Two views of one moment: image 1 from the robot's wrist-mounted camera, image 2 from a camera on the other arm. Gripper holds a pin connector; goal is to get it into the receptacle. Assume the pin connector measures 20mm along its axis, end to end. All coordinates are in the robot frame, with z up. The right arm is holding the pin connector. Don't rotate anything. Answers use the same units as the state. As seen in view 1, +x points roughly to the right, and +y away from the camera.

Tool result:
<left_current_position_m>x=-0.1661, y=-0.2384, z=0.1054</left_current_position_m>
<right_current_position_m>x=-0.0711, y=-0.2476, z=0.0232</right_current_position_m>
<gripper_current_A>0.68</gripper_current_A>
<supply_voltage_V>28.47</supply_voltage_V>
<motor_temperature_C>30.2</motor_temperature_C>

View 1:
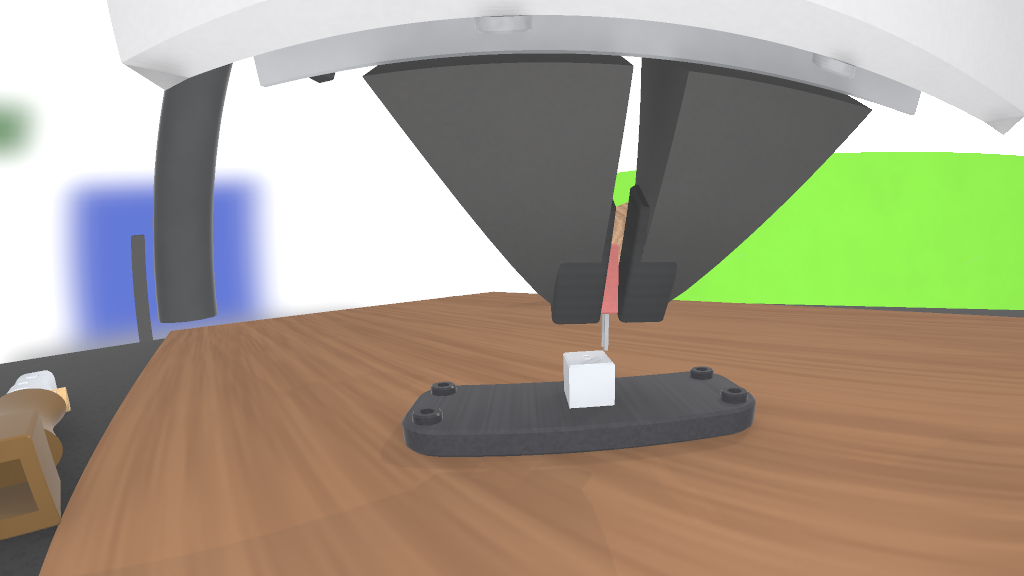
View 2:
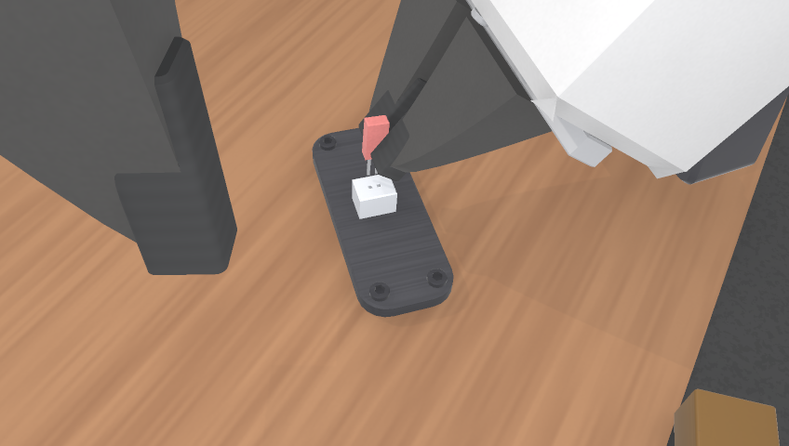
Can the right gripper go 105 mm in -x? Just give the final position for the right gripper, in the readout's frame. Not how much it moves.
x=-0.1761, y=-0.2476, z=0.0232
